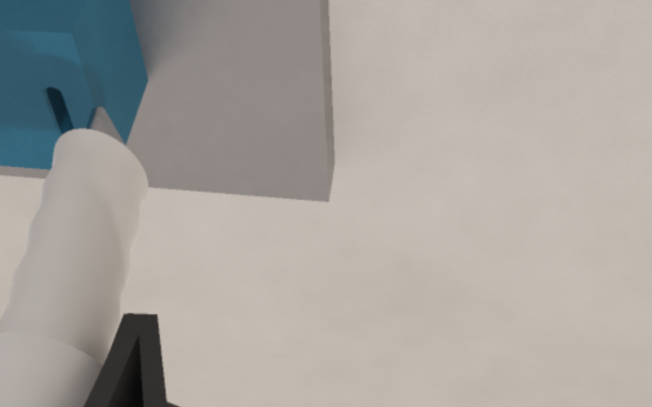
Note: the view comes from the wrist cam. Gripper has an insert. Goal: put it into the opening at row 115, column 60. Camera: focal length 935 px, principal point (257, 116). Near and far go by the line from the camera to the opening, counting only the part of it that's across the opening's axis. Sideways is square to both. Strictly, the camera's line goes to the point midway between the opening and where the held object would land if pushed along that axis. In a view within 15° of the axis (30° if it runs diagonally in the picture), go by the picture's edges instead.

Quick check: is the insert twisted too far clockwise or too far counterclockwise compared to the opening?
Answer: counterclockwise

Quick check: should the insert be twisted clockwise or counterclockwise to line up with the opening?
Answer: clockwise

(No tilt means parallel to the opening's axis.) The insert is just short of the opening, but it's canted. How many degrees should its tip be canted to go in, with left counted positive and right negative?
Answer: -3°

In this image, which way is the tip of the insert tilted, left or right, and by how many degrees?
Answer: Left, 3 degrees

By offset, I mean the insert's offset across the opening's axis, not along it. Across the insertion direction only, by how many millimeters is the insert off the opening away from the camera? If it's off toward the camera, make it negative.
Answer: -12.1 mm

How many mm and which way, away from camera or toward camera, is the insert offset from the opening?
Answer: 12.1 mm toward the camera.

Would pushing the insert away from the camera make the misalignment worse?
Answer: No

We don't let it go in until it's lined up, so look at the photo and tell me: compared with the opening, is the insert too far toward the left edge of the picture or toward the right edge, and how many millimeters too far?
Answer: Toward the right edge, 10.2 mm

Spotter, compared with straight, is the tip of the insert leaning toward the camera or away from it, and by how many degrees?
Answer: Away from the camera, 6°

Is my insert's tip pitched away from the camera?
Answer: Yes.

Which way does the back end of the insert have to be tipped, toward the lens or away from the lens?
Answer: Away from the lens

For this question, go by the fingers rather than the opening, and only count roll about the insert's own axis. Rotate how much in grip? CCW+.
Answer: -14°

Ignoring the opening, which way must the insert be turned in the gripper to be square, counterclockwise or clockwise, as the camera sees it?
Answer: It must be turned clockwise in the gripper.

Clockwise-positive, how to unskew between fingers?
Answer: +14°
